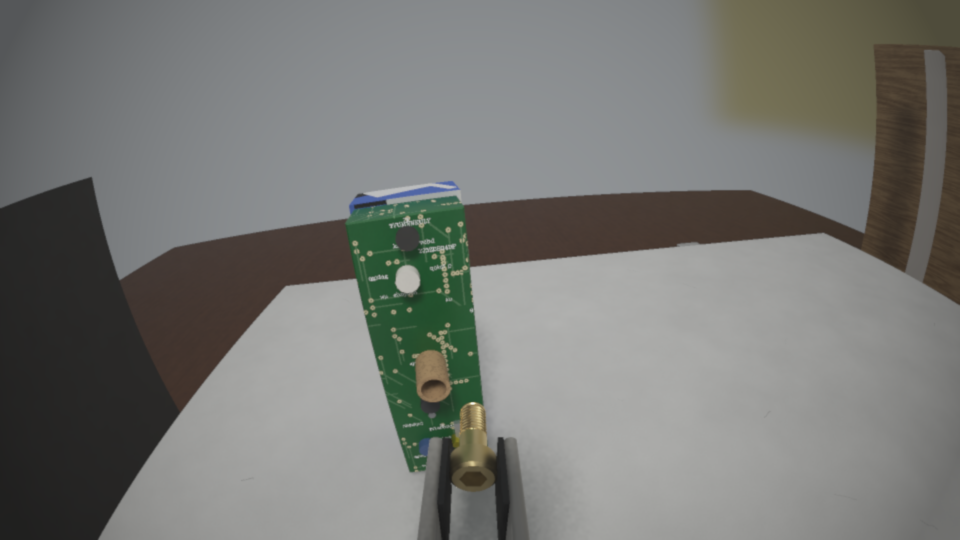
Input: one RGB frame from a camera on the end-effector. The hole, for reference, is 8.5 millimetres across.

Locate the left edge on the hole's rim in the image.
[421, 391]

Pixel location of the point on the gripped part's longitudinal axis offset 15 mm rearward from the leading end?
[473, 445]

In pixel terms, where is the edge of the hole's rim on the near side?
[431, 379]

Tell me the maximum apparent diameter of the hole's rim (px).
26

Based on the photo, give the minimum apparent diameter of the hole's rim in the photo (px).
20

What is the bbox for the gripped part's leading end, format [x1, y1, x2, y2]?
[460, 402, 485, 420]

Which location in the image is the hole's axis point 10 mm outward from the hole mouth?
[436, 409]

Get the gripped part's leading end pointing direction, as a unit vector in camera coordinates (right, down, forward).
[-0.01, -0.32, 0.95]

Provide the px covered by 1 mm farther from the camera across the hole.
2.3

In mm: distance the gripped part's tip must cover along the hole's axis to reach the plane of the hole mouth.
11 mm

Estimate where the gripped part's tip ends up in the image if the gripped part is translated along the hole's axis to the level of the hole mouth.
[467, 390]

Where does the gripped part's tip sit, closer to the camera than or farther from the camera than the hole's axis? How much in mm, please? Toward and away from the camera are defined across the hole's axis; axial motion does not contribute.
3 mm farther

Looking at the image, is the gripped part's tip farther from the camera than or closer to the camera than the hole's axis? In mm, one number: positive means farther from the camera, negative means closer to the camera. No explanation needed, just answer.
3

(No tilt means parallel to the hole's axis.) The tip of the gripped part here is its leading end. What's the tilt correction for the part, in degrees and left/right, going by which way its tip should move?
9° left

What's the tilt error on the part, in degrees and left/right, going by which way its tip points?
9° right

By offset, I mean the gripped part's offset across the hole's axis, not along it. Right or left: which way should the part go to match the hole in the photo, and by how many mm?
Left, 11 mm

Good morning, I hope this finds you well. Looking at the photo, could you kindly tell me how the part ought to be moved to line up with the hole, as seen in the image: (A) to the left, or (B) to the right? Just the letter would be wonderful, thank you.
A

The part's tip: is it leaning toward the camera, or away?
away

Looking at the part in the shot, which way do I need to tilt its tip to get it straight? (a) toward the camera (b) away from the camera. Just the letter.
a

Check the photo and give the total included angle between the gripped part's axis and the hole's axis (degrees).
10
